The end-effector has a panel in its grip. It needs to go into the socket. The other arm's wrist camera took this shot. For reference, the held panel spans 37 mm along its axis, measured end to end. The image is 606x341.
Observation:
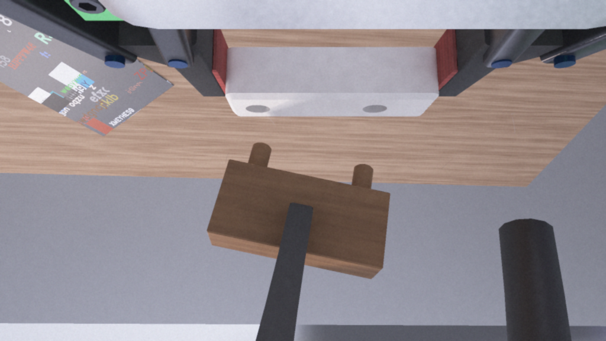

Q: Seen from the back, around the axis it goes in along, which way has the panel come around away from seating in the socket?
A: Clockwise
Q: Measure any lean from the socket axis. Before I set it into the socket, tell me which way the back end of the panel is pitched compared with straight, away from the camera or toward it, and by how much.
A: Toward the camera by 18°
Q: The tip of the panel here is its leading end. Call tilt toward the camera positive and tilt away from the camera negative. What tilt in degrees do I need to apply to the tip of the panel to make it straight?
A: +18°
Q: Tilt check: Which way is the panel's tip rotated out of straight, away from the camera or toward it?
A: The tip is rotated 18° away from the camera.
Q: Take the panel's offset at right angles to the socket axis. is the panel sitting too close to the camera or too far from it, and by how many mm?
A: too far from the camera, 19.6 mm
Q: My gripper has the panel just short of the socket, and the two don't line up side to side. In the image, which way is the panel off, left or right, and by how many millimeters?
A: Left, 1.2 mm
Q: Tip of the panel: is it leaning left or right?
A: Right.
